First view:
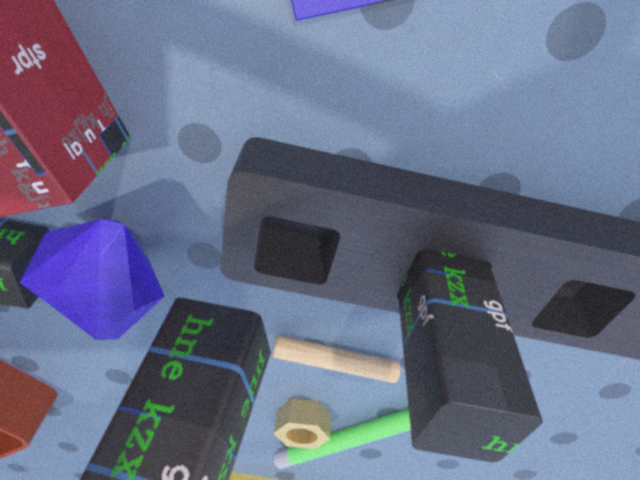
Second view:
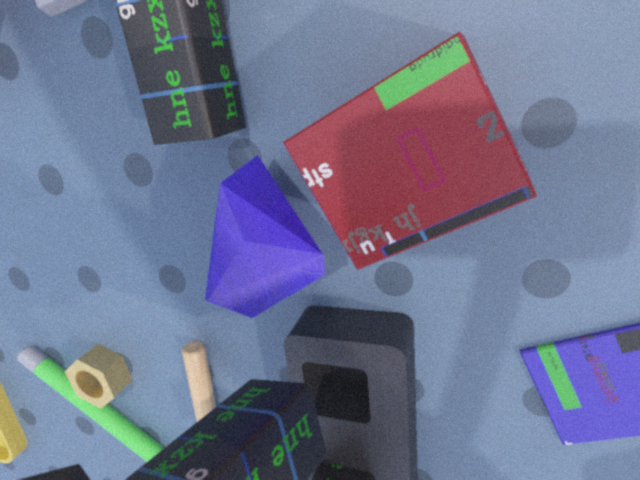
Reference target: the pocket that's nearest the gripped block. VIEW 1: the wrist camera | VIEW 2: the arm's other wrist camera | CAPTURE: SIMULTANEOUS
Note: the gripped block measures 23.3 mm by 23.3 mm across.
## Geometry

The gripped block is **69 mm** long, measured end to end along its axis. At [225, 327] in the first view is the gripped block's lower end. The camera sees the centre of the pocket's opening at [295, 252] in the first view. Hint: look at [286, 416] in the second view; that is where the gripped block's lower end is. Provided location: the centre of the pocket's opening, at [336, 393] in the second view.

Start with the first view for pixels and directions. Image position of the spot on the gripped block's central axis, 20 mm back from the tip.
[194, 400]
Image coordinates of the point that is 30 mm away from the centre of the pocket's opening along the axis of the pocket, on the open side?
[282, 329]
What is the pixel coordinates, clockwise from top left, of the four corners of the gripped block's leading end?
[172, 295], [260, 311], [272, 355], [196, 339]
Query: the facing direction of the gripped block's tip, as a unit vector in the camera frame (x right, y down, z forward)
[0.23, -0.74, 0.63]
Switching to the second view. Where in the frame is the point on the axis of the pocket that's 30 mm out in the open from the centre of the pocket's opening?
[307, 462]
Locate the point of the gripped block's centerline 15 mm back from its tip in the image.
[253, 449]
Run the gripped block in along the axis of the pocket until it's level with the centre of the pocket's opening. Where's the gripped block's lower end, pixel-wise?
[317, 357]
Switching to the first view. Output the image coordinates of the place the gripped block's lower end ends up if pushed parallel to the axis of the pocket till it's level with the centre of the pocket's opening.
[246, 255]
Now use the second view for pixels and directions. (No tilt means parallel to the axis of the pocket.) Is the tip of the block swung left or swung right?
It's swung right.
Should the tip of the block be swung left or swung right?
It should be swung left.
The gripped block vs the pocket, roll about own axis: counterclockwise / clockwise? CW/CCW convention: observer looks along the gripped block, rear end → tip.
Counterclockwise
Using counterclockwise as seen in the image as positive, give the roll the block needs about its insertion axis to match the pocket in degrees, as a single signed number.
-12
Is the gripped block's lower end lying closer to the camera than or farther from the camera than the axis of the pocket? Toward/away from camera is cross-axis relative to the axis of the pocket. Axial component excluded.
Closer
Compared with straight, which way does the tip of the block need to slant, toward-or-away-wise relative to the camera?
Toward the camera
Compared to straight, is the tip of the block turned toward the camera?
No
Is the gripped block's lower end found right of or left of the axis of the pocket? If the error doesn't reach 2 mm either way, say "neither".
Left
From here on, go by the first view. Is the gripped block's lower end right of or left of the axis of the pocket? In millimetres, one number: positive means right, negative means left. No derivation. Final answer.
-14.6
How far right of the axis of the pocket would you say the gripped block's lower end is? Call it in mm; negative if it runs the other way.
-14.6
